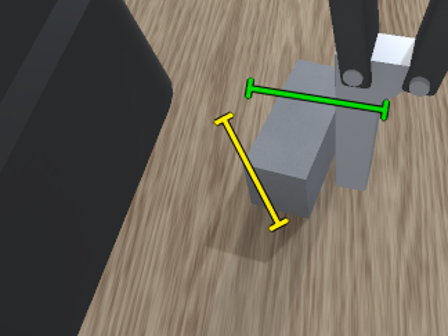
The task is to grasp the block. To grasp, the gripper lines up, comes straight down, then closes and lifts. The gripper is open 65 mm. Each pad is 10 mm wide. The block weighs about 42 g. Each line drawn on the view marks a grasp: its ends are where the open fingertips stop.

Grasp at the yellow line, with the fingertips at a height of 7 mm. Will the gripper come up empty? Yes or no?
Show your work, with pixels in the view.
Open fingertips: (223, 118) and (278, 224)
Way in: clear.
The fingers overlap it by 20 mm from their tips.
They meet a corner or a slope.
That's too steep for friction to hold.
Answer: Yes
